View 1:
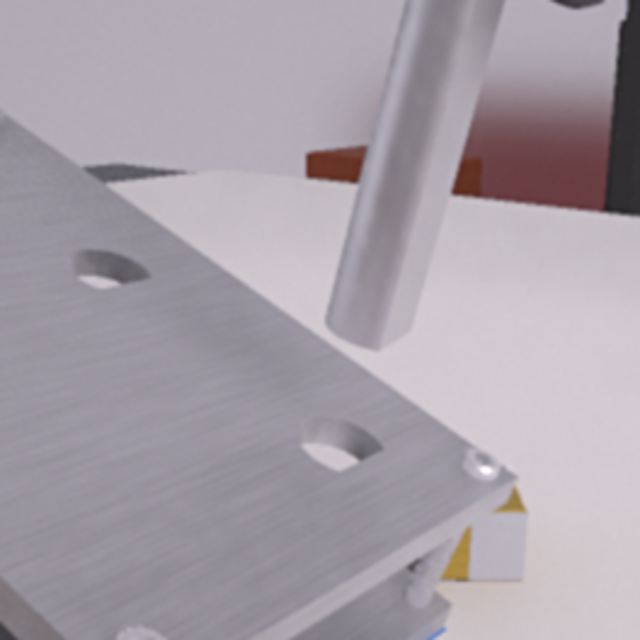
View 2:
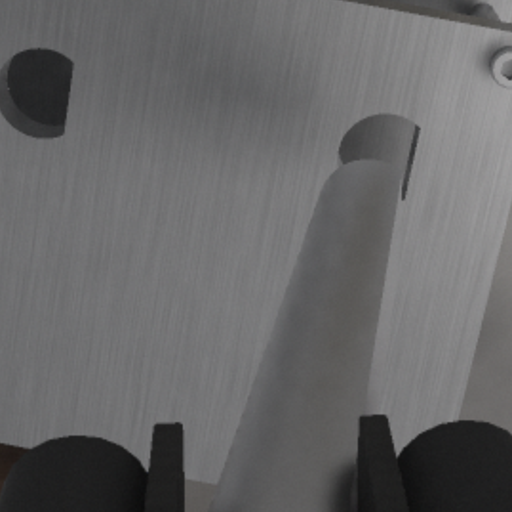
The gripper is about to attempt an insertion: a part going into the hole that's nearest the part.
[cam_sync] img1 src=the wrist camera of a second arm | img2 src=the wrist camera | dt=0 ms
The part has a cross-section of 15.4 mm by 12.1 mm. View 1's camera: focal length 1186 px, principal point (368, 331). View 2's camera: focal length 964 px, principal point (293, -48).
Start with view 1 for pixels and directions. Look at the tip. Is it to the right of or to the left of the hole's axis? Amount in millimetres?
2.6 mm left
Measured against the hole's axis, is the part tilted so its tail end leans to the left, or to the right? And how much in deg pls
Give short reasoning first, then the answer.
Tip at (371, 331)
50 mm back along its center line: (455, 20)
If it were straight, that would be at (491, 35)
The difference has a component of 39.5 px to the left
At about 7.0 px/mm, that's 39.5 / 7.0 = 5.6 mm
Its tail end leans asin(5.6 / 50) = 6° that way, so its tip points to the right
So: 6° left
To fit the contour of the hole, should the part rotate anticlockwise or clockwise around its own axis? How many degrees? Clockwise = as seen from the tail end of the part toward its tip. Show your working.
Across its tip, its midline runs from (338, 317) to (404, 345)
Matched to the hole, that would run from (341, 315) to (401, 346)
So it's rolled about 10° anticlockwise
So: 10° clockwise
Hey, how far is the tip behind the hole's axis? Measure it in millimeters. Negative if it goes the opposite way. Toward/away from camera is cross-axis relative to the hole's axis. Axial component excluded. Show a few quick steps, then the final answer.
View 1: tip at (371, 331), hole at (341, 444)
View 2: tip at (370, 209), hole at (385, 159)
Let g be the gap along the axis, d the offset away from view 1's camera, and s the offset to the right in view 1
s ≈ -2.6 mm
In view 1 it looks 18.5 mm out along the axis: 0.86 g + 0.52 d = 18.5
In view 2 it looks 7.0 mm out along the axis: 0.4 g - 0.9 d - 0.15 s = 7.0
Solving: g = 20.5 mm, d = 1.7 mm
So: 1.7
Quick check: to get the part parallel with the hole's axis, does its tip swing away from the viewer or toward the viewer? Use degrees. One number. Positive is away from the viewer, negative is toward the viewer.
3
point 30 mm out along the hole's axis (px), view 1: (405, 290)
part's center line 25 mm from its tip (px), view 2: (350, 300)
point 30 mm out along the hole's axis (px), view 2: (395, 250)
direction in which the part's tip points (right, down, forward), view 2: [0.17, -0.17, 0.97]
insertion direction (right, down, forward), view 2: [0.05, -0.20, 0.98]
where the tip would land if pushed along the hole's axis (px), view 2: (367, 152)
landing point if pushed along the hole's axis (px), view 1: (329, 433)
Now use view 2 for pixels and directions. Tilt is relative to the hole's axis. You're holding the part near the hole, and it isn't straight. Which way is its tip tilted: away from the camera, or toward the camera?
away
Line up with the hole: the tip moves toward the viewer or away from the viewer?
away
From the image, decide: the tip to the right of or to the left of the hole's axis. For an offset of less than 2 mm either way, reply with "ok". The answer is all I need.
left
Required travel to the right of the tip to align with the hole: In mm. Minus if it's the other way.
2.9
